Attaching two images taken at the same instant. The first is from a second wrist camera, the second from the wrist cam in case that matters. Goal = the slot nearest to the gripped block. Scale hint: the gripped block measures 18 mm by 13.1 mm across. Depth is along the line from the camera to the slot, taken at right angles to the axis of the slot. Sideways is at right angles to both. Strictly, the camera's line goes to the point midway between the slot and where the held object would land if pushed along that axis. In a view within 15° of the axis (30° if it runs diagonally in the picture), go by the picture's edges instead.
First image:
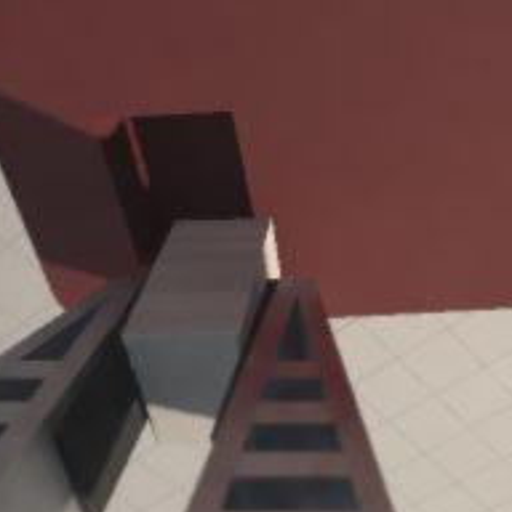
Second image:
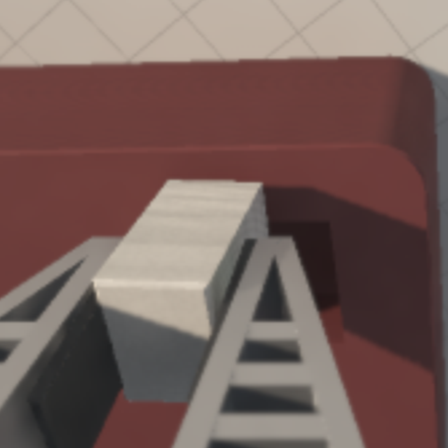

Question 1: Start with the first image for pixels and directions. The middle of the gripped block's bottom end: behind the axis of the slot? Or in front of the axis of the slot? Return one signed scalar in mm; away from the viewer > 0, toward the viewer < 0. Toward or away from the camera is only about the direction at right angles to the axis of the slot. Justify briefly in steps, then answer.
The first image: leading end at (234, 270), slot at (183, 192)
The second image: leading end at (225, 235), slot at (279, 285)
Let g be the gap along the axis, d the offset away from the first image's camera, and s the offset to the right in the first image
s ≈ 10.8 mm
In the first image it looks 6.6 mm out along the axis: 0.53 g + 0.84 d - 0.08 s = 6.6
In the second image it looks -4.6 mm out along the axis: 0.62 g - 0.78 d - 0.11 s = -4.6
Solving: g = 3.2 mm, d = 6.9 mm
So: 6.9
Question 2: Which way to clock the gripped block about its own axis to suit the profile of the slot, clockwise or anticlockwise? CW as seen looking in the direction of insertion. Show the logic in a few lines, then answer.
Across its leading end, its midline runs from (193, 271) to (276, 269)
Matched to the slot, that would run from (193, 273) to (276, 268)
So it's rolled about 2° clockwise
So: Anticlockwise
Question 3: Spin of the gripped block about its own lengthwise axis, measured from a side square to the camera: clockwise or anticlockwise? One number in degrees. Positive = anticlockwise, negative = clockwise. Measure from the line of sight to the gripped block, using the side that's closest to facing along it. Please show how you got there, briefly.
Across its leading end, its midline runs from (193, 271) to (276, 269)
Square to the camera, that would run from (193, 258) to (275, 282)
So it's rolled about 23° anticlockwise
So: 23
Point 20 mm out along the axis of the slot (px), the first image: (139, 272)
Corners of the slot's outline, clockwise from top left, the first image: (91, 118), (232, 111), (263, 258), (139, 265)
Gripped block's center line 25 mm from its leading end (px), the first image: (196, 391)
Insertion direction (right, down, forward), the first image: [-0.04, -0.56, 0.83]
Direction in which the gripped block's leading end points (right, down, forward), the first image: [-0.05, -0.57, 0.82]
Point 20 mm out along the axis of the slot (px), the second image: (248, 374)
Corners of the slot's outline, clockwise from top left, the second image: (206, 222), (329, 221), (344, 343), (233, 343)
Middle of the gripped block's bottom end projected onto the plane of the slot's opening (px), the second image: (230, 223)
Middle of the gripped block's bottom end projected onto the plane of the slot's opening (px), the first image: (239, 258)
